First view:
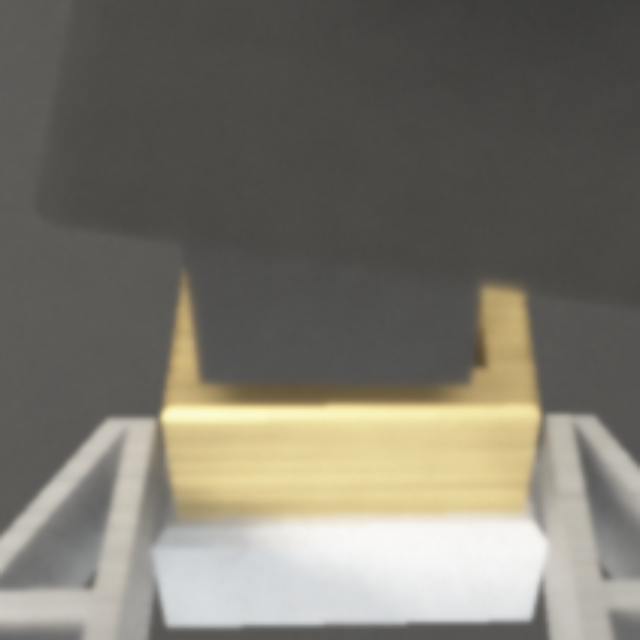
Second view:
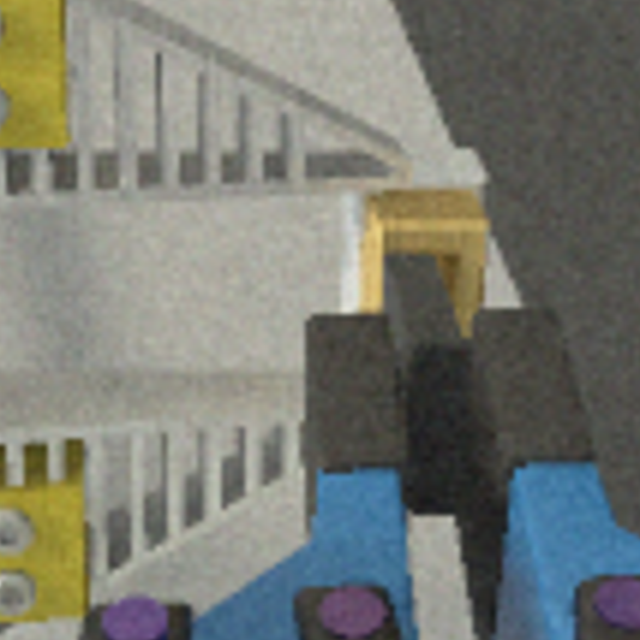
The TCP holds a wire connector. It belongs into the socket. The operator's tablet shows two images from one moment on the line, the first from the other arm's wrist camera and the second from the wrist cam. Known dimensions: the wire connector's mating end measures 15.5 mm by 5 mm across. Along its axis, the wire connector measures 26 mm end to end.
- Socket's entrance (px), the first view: (353, 328)
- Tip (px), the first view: (337, 349)
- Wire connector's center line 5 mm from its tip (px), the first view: (337, 296)
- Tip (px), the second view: (403, 321)
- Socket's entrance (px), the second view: (428, 322)
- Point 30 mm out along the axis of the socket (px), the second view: (470, 449)
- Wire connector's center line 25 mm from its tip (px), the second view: (434, 425)
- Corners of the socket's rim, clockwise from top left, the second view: (405, 250), (460, 250), (450, 391), (397, 391)
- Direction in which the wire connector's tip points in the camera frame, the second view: [-0.04, -0.44, 0.90]
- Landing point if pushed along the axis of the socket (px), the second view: (401, 314)
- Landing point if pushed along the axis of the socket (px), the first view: (337, 370)
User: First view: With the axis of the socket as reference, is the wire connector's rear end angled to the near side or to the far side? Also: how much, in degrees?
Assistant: 0°
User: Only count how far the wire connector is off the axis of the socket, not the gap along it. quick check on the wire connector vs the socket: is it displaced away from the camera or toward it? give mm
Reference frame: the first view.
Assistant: toward the camera, 3 mm
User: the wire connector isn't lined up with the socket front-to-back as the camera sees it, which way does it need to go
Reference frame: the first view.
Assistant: back, away from the camera
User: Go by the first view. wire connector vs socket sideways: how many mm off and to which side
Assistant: 1 mm, left
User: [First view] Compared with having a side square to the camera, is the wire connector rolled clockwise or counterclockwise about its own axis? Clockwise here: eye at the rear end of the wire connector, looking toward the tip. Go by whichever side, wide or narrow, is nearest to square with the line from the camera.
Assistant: Clockwise
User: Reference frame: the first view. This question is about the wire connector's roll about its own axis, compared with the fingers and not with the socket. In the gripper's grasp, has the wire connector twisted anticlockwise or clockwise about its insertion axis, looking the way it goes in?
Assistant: Clockwise
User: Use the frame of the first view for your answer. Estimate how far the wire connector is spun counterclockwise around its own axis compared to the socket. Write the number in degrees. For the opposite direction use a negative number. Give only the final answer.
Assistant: -1
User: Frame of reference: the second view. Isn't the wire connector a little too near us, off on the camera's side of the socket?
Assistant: Yes
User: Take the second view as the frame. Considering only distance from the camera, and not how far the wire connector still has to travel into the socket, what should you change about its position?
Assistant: Move it farther from the camera
